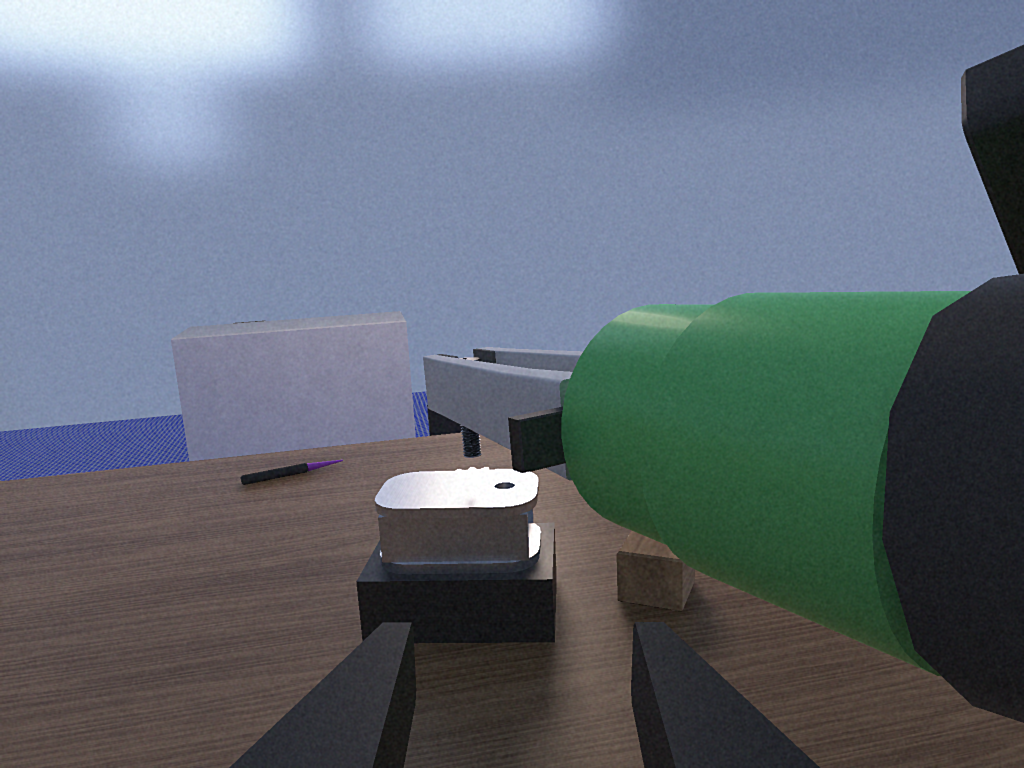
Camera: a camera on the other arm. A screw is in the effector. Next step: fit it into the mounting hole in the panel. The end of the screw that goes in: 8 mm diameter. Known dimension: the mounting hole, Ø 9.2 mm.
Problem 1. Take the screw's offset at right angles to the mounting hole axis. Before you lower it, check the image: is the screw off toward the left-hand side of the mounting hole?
Yes
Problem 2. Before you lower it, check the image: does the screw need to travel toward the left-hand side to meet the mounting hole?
No
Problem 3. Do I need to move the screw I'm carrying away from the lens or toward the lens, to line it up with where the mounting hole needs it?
I need to move it toward the lens.
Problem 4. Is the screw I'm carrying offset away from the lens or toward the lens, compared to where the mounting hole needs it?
It's offset away from the lens.
